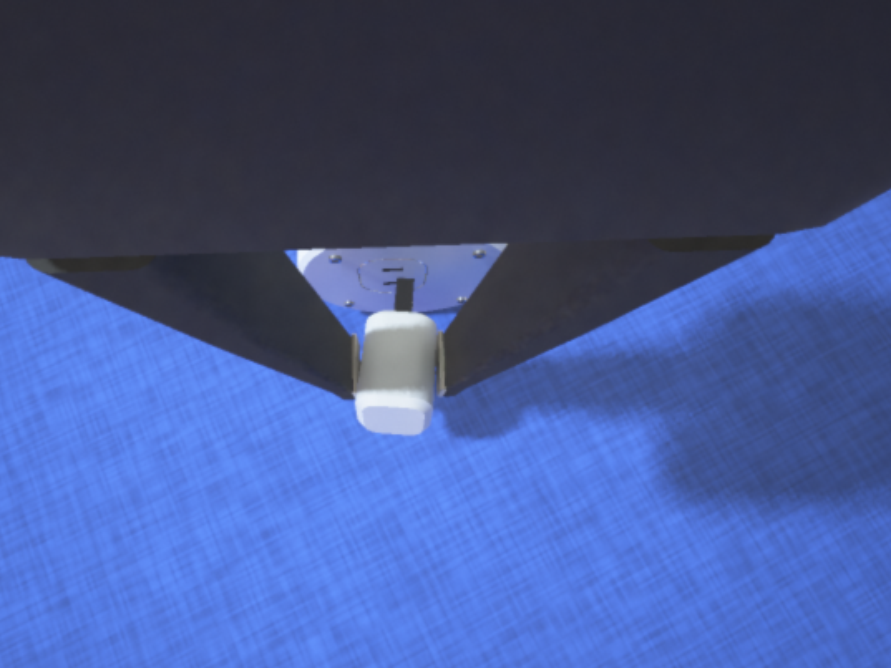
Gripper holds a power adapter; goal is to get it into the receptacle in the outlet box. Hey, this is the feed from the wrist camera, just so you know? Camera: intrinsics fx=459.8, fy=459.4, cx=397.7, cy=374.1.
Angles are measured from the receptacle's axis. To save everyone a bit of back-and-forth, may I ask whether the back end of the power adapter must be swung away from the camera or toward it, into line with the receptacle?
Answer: Away

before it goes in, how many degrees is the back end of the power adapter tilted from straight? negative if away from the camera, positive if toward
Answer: +18°

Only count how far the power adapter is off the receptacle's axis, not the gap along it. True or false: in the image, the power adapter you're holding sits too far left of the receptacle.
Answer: False

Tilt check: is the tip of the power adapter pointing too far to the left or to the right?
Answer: right
